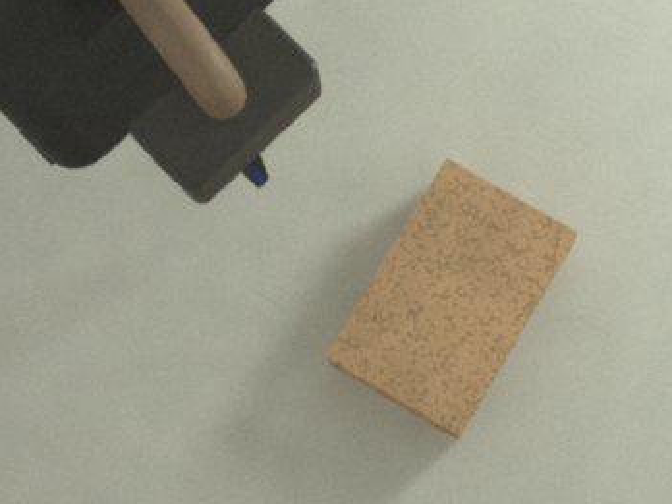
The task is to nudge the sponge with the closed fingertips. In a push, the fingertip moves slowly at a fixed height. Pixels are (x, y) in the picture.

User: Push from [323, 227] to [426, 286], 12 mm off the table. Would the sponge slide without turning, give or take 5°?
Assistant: Yes.
